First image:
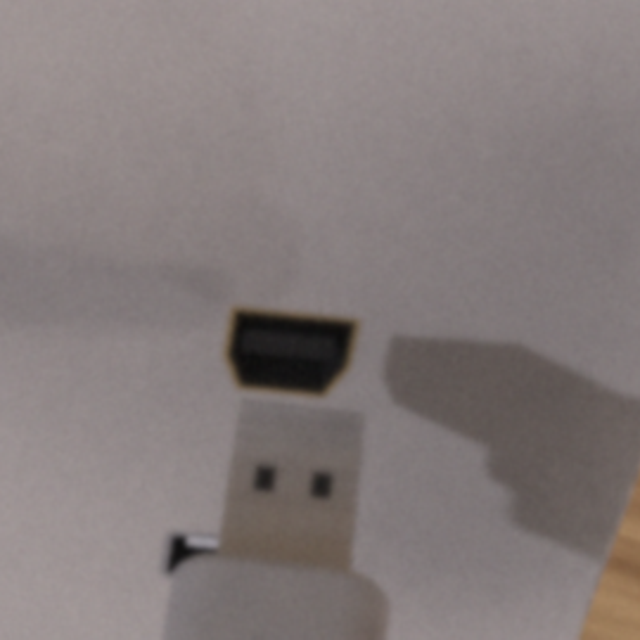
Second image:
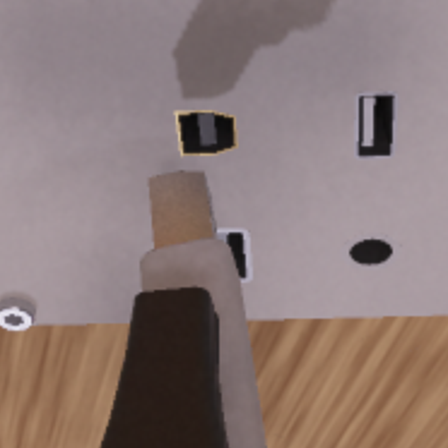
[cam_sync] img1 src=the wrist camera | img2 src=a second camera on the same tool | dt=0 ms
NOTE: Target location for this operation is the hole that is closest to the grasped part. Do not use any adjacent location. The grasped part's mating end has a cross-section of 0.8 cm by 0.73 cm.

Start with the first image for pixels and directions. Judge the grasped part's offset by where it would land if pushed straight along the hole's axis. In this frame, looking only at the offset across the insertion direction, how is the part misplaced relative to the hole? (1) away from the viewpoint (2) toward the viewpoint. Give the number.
2

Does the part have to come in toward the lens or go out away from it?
out

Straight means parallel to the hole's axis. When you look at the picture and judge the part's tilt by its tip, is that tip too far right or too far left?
The tip is too far right.

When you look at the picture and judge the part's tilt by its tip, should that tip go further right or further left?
The tip should go further left.

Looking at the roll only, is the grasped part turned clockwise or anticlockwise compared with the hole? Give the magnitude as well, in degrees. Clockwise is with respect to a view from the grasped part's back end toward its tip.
Anticlockwise, 6 degrees

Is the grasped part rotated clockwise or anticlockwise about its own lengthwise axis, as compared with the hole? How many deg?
Anticlockwise, 6 degrees

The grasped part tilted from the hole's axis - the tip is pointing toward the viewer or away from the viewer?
Toward

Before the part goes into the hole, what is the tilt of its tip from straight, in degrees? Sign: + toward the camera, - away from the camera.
+6°

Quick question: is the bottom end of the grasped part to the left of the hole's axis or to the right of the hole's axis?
Right

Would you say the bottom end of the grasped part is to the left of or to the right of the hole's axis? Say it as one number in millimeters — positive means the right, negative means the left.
0.9
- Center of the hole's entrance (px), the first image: [288, 353]
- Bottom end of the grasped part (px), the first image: [301, 436]
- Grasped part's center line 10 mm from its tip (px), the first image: [284, 576]
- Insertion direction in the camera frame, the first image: [0.03, -0.58, 0.81]
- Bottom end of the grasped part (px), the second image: [180, 187]
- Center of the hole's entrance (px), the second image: [207, 133]
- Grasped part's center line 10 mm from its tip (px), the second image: [188, 254]
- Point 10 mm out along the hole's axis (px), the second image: [206, 188]
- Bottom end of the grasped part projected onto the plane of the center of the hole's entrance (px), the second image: [183, 132]
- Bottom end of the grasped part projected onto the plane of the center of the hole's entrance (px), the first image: [300, 320]
